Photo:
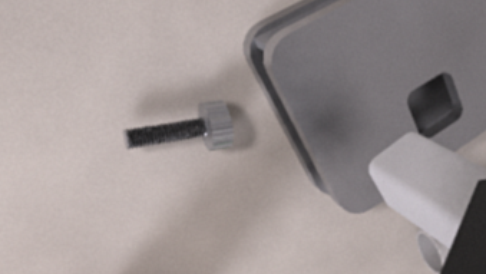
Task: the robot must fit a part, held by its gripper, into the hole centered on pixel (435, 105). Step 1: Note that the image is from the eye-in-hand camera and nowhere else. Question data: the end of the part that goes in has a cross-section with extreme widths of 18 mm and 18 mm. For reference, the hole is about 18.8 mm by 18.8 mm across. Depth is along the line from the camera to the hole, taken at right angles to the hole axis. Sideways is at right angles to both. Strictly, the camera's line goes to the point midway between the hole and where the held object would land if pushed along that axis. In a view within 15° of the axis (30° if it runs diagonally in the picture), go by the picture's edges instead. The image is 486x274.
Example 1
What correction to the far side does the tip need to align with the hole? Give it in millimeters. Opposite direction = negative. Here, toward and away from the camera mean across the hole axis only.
+18.4

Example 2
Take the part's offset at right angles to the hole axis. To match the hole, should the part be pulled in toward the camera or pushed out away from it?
Pushed out

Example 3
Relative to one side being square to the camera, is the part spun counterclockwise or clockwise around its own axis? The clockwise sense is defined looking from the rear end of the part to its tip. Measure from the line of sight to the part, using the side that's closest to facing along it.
clockwise

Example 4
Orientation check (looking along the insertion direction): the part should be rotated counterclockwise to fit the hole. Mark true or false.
False

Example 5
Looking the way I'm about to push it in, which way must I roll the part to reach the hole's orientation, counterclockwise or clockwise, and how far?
Clockwise, 4°.
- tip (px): [403, 169]
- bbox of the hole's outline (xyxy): [403, 68, 465, 143]
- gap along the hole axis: 25.3 mm
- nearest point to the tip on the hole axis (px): [481, 125]
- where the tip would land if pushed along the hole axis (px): [362, 144]
